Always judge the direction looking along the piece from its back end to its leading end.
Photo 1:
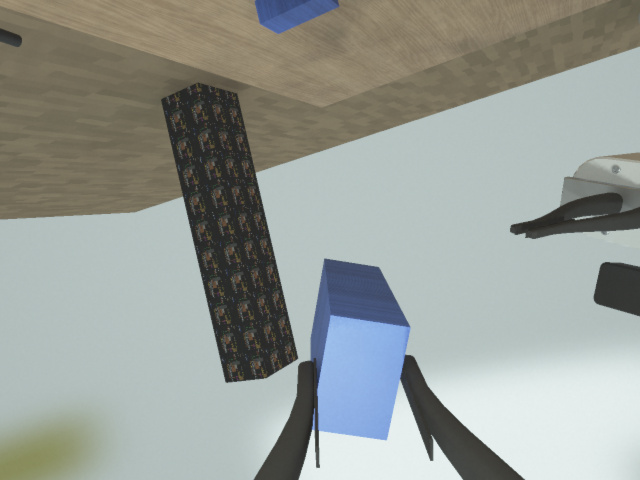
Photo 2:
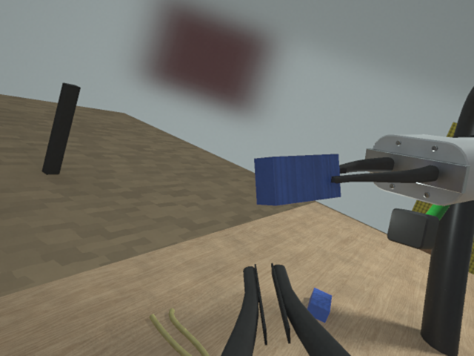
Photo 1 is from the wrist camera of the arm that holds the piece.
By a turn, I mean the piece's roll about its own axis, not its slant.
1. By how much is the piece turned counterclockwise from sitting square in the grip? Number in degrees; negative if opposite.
-13
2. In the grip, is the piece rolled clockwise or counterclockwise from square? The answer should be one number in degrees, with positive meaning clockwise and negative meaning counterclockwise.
13
